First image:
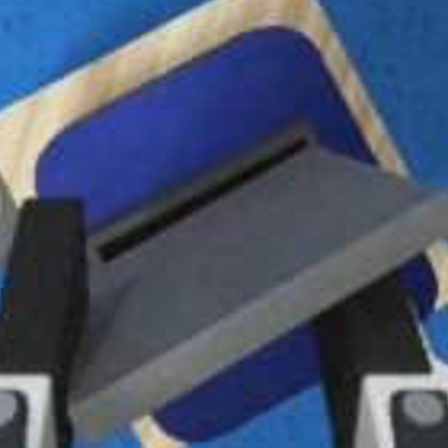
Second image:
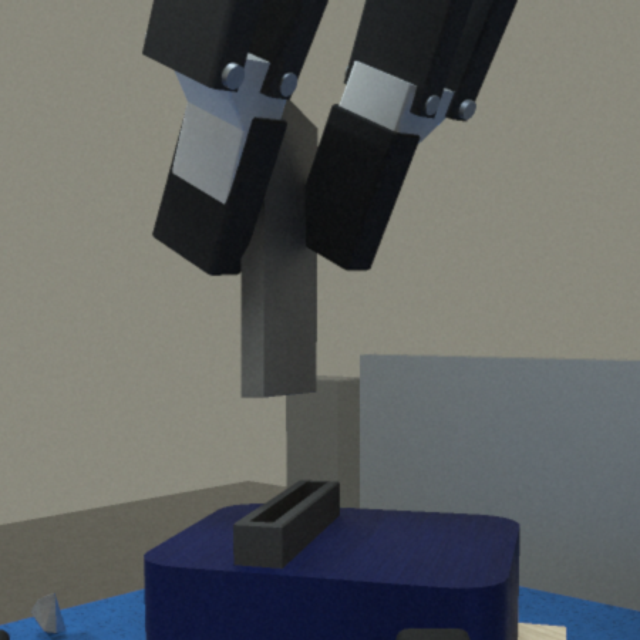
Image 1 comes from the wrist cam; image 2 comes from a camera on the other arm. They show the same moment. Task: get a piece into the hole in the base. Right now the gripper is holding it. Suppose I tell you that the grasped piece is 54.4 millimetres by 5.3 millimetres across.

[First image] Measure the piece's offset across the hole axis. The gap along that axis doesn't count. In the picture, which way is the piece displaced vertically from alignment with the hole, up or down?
Up

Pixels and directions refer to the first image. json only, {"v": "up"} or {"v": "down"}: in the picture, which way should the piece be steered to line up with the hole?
{"v": "down"}

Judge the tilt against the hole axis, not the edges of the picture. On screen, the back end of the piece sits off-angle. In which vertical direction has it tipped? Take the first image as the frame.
Up

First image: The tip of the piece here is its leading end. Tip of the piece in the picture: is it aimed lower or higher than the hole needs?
lower

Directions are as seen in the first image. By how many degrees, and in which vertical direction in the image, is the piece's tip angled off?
2° down

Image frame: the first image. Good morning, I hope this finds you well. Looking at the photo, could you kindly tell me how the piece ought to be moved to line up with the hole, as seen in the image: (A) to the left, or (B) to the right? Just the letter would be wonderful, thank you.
B

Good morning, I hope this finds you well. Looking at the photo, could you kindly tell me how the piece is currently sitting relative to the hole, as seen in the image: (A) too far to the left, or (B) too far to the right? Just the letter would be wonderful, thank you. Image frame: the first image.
A

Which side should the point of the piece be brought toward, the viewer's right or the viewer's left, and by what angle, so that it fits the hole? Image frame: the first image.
The viewer's right, 3°

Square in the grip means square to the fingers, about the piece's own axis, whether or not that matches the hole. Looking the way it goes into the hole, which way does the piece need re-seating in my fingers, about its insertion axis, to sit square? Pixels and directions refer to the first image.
Clockwise
